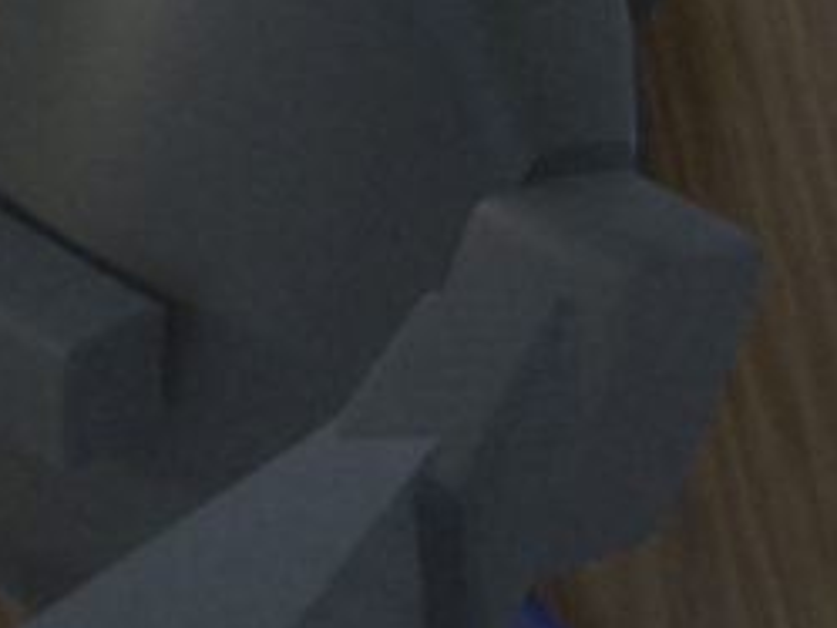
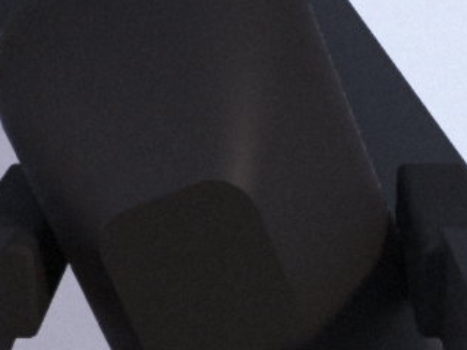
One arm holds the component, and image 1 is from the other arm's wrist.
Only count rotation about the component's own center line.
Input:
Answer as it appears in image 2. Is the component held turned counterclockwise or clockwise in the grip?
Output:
counterclockwise
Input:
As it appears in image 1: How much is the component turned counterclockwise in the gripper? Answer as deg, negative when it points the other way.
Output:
-21
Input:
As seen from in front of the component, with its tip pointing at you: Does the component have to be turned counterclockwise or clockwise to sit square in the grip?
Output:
counterclockwise
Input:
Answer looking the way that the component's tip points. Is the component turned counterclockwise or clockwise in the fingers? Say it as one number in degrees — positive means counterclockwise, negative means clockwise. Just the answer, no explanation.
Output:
+21
